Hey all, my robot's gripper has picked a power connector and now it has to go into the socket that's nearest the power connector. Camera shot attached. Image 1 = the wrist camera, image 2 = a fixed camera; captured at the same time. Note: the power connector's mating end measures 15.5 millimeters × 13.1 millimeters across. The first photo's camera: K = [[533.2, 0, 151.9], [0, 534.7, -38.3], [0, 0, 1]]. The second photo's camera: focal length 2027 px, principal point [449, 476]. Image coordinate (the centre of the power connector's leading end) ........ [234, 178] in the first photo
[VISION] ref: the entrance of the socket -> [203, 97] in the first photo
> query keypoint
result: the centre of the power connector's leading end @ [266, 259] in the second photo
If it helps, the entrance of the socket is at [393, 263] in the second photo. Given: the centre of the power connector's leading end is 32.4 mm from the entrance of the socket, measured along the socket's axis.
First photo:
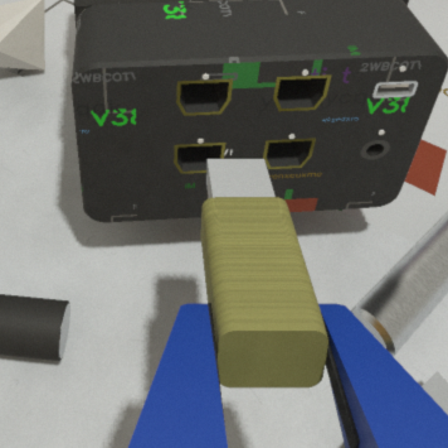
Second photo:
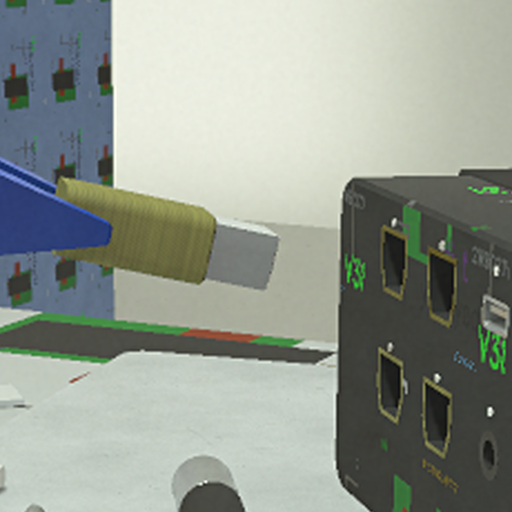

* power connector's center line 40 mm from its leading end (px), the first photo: [262, 315]
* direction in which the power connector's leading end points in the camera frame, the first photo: [0.00, -0.33, 0.95]
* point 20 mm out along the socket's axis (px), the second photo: [313, 264]
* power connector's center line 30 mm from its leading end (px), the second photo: [139, 232]
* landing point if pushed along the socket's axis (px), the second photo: [399, 256]
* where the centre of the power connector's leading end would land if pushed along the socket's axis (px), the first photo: [215, 92]
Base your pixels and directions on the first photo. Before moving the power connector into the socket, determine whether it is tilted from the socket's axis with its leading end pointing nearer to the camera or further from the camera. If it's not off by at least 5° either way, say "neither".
further
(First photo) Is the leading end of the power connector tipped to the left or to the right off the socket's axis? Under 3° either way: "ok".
ok
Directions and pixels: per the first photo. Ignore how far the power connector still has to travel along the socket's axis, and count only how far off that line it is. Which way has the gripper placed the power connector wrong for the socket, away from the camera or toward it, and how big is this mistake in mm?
Toward the camera, 1.4 mm.
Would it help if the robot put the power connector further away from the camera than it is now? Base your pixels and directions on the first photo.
Yes
